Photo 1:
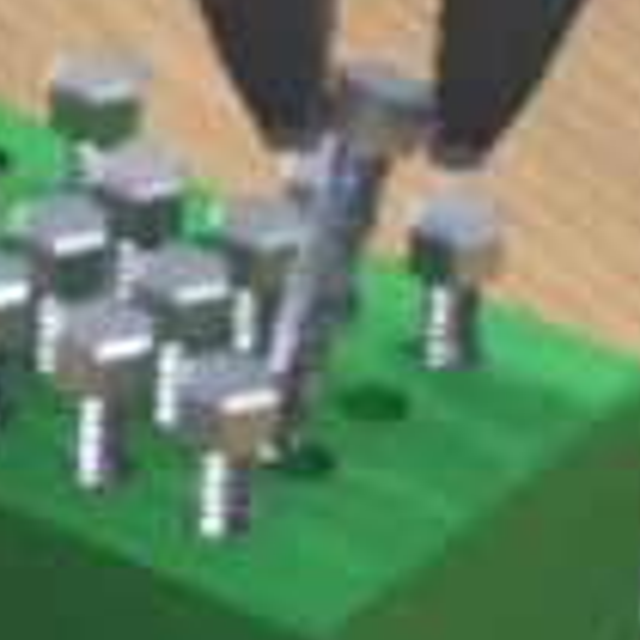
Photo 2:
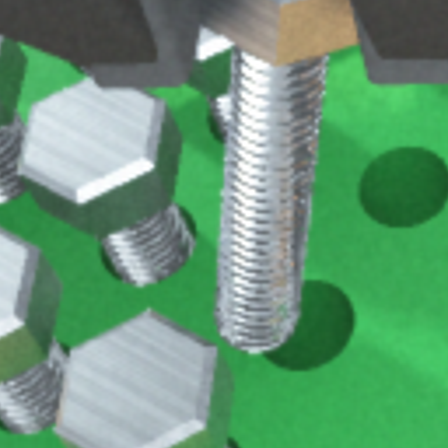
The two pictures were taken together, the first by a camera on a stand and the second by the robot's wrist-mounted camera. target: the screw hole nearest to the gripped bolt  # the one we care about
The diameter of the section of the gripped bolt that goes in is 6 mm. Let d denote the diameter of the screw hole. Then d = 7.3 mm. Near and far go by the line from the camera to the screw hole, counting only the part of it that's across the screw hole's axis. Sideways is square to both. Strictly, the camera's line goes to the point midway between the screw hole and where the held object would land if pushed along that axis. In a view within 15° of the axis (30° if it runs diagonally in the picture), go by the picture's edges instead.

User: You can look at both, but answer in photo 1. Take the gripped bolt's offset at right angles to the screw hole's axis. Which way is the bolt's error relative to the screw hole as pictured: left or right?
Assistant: Left
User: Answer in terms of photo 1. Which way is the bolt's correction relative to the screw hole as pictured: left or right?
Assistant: Right
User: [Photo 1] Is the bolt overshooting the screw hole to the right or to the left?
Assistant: left
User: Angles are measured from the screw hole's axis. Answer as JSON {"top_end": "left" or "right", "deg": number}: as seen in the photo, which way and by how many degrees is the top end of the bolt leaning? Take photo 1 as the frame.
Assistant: {"top_end": "right", "deg": 14}
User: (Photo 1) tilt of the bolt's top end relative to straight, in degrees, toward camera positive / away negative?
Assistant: -8°
